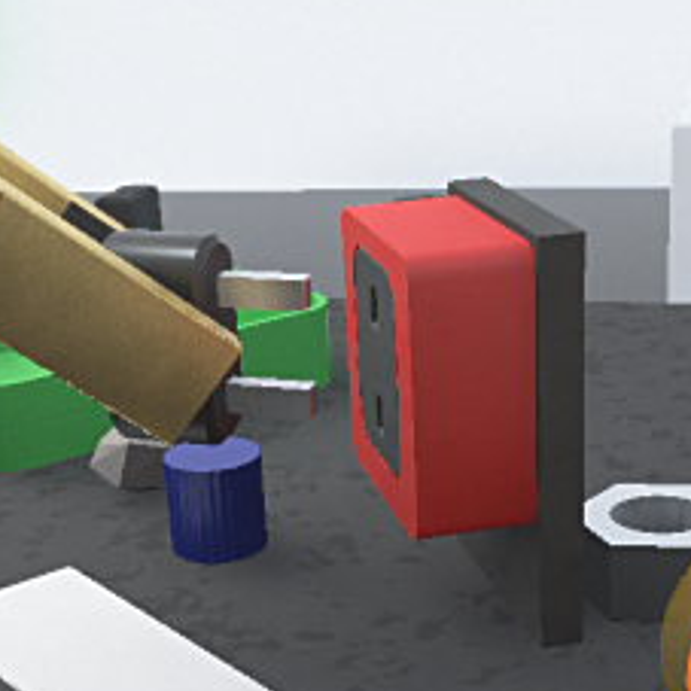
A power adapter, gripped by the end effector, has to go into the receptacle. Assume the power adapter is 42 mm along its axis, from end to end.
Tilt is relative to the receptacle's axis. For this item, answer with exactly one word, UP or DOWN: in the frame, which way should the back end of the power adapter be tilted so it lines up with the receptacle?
DOWN
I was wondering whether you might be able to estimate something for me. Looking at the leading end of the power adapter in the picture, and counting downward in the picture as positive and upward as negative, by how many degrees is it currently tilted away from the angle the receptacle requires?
+10.2°
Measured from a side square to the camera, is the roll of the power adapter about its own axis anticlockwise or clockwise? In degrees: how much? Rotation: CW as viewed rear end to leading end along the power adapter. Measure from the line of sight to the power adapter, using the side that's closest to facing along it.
19.6° clockwise
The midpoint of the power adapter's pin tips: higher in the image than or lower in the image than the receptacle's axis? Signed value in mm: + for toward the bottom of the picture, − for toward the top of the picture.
-4
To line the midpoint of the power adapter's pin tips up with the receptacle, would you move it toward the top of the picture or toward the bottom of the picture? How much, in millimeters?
4 mm down
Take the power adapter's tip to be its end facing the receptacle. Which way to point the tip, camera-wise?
Away from the camera.
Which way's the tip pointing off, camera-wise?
Toward the camera.
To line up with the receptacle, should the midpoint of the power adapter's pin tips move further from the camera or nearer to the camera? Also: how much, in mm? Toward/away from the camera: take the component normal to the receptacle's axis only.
Unclear from this view: probably between 2 mm nearer and 10 mm further. I'd look again from closer, or from another side.
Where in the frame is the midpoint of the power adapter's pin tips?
(311, 348)
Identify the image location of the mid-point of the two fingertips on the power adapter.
(190, 361)
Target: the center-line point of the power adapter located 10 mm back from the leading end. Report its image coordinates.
(264, 345)
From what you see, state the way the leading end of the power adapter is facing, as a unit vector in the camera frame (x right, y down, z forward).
[0.94, 0.10, -0.34]
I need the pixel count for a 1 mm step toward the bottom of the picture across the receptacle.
5.1
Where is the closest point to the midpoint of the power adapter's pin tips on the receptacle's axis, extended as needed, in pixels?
(313, 368)
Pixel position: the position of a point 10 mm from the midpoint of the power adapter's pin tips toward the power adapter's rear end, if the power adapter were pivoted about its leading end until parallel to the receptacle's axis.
(261, 354)
